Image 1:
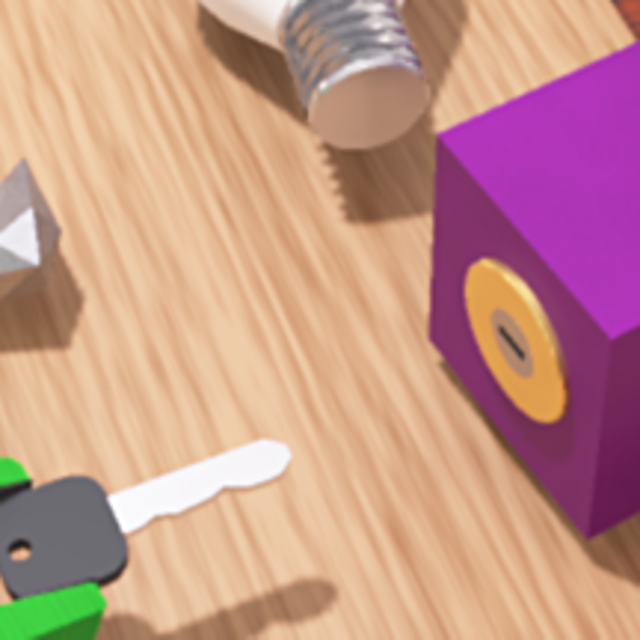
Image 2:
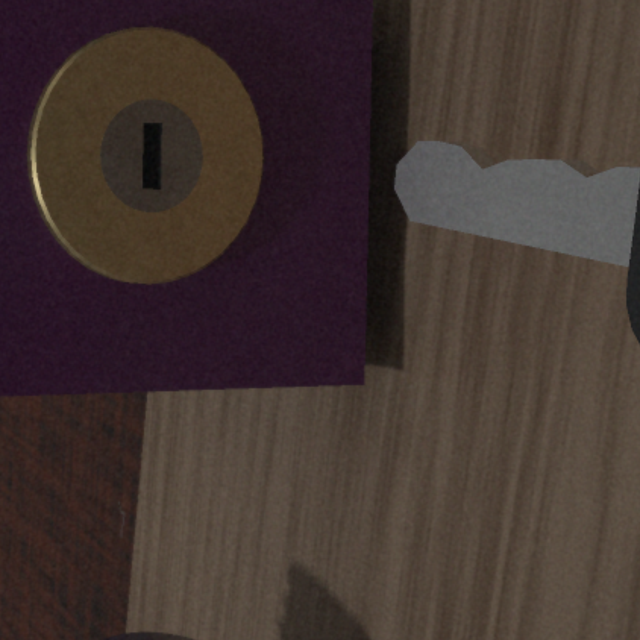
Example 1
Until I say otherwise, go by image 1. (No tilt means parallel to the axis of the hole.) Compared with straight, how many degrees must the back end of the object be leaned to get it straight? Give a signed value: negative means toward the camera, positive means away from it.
-4°
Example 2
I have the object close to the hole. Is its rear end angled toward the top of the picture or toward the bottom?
Top
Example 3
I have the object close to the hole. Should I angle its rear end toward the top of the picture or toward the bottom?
Bottom
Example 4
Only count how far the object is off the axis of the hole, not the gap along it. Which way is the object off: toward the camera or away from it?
Away from the camera, 7 mm.
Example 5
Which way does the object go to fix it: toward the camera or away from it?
Toward the camera, 7 mm.
